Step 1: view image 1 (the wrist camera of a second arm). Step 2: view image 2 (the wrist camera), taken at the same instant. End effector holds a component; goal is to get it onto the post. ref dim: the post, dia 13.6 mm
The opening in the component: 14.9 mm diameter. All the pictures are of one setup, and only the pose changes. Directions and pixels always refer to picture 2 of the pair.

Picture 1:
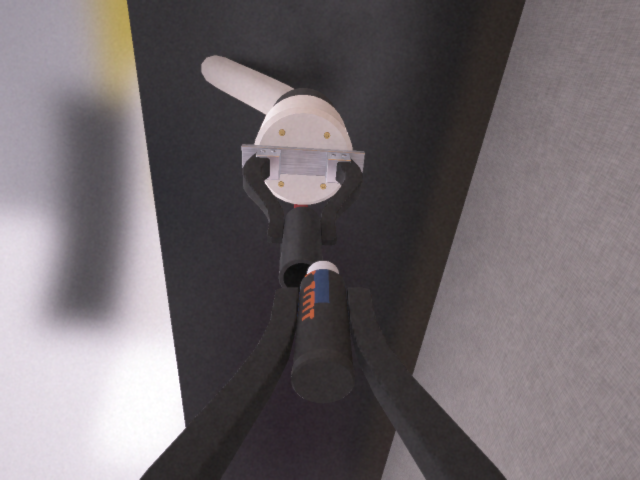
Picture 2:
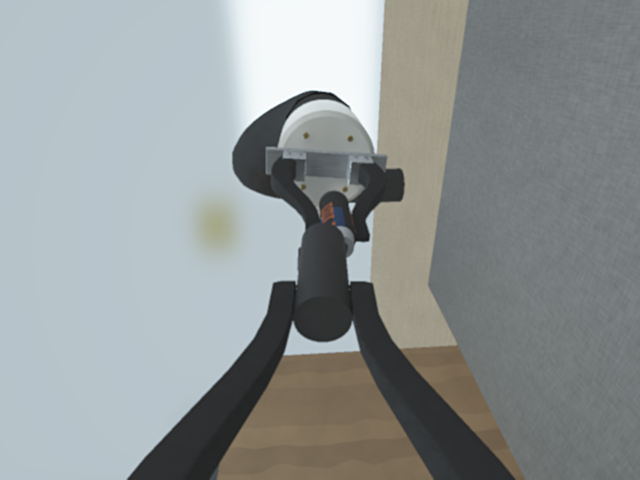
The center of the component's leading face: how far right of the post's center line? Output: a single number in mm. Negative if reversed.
-7.4
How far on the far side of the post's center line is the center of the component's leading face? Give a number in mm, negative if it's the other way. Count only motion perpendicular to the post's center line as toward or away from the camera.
-8.0
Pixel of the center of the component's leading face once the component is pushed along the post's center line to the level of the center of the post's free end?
[323, 240]
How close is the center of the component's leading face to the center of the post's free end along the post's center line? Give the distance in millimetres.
1.2 mm

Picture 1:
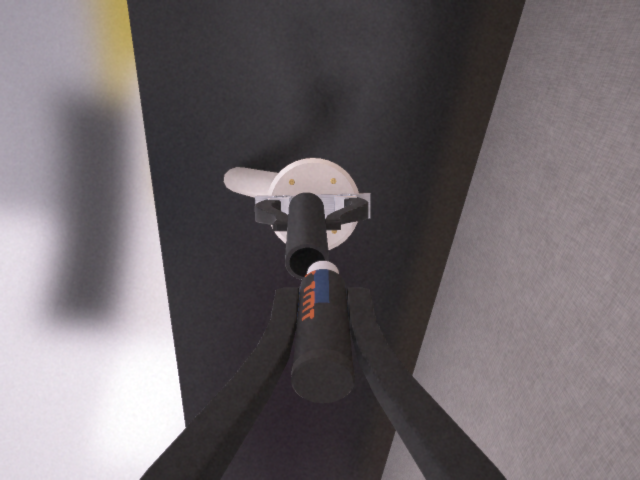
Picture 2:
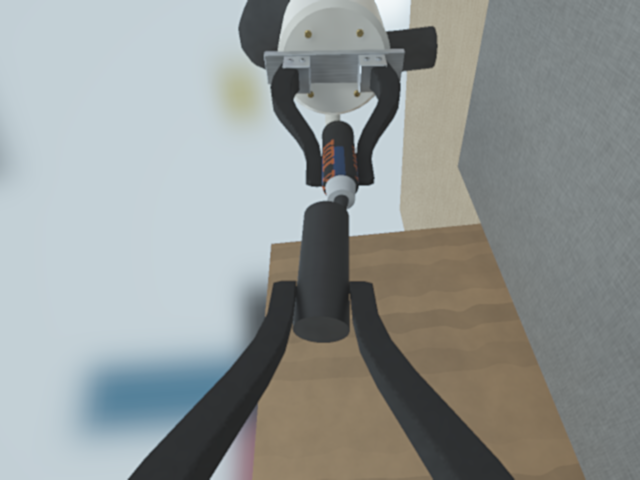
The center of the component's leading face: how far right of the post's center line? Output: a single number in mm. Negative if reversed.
-6.5
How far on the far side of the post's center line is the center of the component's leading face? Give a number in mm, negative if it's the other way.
-2.3
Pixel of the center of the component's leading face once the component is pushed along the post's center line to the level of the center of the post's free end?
[326, 206]
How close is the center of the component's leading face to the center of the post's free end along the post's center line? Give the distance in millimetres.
6.4 mm

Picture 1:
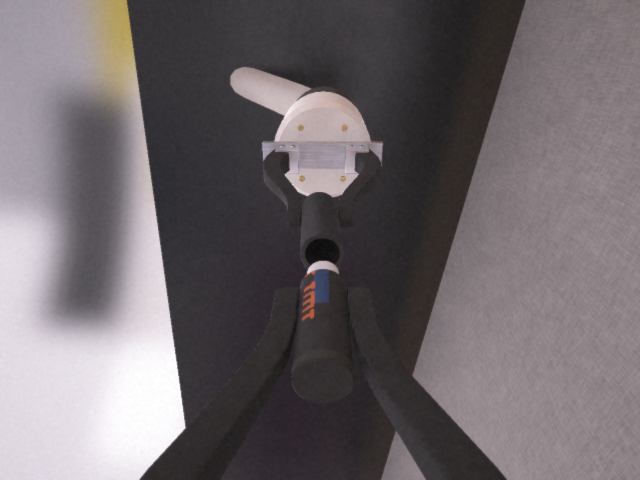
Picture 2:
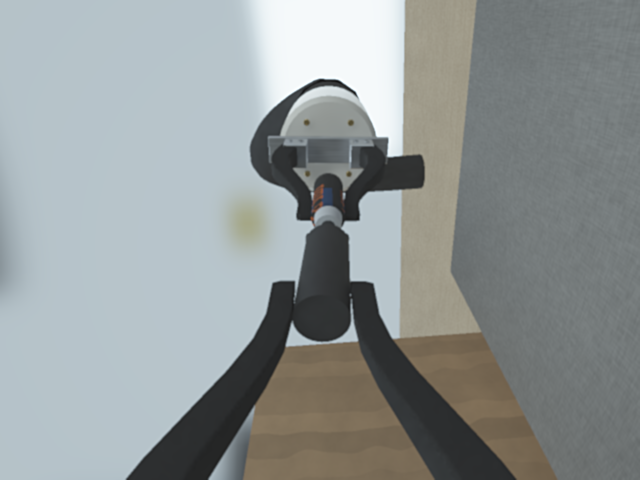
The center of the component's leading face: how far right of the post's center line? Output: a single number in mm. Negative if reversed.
-0.3
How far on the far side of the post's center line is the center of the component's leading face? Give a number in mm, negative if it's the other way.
+0.2
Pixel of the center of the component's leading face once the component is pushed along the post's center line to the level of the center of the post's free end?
[327, 233]
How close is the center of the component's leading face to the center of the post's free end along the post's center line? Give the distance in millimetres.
9.6 mm

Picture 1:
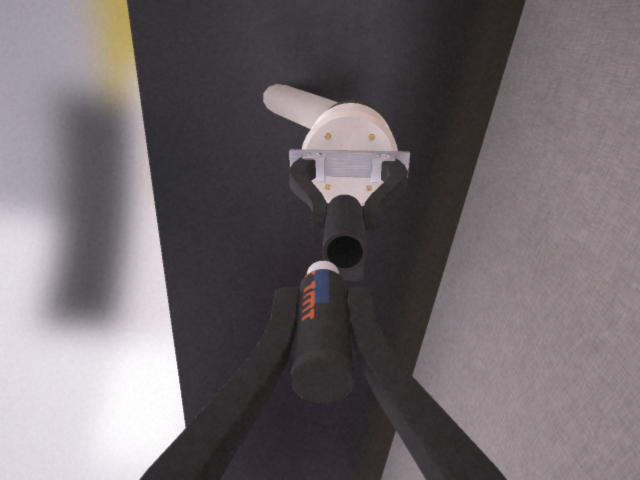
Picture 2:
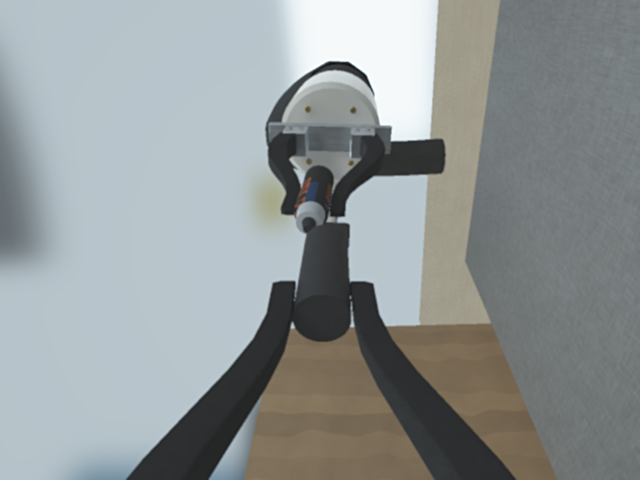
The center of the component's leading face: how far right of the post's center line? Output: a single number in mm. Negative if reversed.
+9.2
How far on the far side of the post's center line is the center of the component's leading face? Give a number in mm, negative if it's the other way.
+0.9
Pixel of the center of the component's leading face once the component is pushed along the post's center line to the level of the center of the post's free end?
[327, 235]
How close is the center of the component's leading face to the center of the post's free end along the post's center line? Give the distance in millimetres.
7.1 mm
